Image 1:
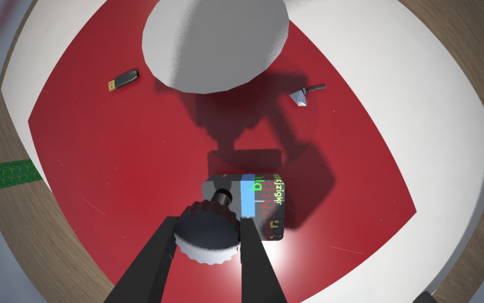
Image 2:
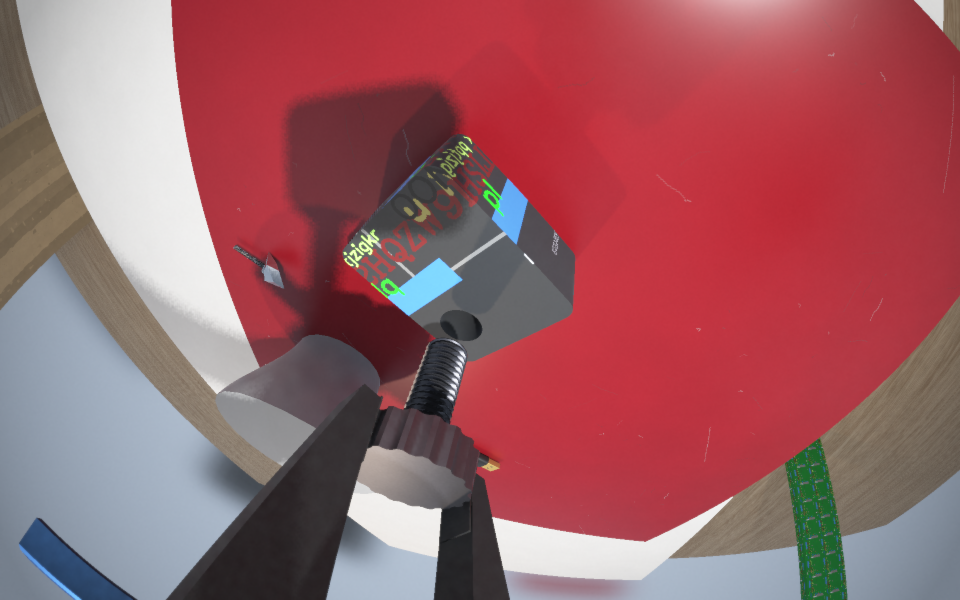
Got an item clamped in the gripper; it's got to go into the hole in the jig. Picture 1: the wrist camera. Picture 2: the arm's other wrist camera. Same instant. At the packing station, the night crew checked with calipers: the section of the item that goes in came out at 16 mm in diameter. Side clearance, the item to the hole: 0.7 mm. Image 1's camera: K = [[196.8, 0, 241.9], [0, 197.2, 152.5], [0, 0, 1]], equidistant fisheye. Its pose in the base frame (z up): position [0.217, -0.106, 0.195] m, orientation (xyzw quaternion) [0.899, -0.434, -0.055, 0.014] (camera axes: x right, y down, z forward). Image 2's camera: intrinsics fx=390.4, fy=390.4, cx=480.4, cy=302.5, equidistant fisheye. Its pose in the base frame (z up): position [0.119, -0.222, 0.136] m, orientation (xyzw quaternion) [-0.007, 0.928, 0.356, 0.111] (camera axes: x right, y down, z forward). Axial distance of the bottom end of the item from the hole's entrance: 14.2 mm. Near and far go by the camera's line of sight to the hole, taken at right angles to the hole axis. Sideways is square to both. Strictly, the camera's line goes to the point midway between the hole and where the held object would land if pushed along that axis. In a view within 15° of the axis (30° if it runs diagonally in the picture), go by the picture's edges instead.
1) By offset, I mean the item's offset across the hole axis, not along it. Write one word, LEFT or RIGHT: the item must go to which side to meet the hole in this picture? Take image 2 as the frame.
RIGHT

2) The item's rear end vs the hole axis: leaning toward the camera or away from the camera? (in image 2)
toward

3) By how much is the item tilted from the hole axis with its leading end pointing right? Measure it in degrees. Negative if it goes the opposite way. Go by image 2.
-1

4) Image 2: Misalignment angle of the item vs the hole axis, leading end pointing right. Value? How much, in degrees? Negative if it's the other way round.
-1

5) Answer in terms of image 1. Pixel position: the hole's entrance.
(222, 197)

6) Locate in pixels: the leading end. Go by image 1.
(220, 201)

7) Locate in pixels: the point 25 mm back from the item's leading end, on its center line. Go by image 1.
(215, 215)

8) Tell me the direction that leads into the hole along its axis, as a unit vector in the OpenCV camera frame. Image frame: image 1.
[0.09, -0.07, 0.99]

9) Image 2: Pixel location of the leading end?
(447, 352)

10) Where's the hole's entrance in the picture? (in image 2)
(461, 326)

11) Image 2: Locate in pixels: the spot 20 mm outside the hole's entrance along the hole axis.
(447, 364)

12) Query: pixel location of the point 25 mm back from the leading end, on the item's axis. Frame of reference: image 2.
(430, 404)

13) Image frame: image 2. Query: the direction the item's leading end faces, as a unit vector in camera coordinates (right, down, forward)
[0.17, -0.60, 0.78]

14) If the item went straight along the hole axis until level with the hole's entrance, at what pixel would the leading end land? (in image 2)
(457, 325)

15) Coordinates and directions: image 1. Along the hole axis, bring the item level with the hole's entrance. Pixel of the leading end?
(223, 196)
